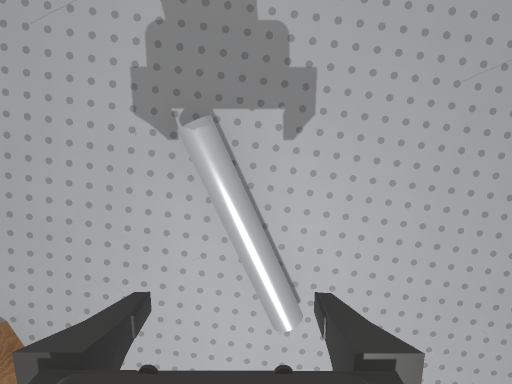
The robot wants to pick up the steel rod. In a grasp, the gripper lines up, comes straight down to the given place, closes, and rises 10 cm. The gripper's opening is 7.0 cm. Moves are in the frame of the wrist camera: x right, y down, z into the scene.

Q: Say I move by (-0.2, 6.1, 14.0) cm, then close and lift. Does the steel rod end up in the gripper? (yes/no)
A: no

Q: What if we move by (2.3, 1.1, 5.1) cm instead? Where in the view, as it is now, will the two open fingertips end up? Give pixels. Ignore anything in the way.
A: (219, 288) and (336, 289)

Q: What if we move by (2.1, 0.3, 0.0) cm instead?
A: (200, 307) and (363, 307)

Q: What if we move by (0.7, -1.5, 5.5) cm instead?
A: (194, 244) and (308, 245)
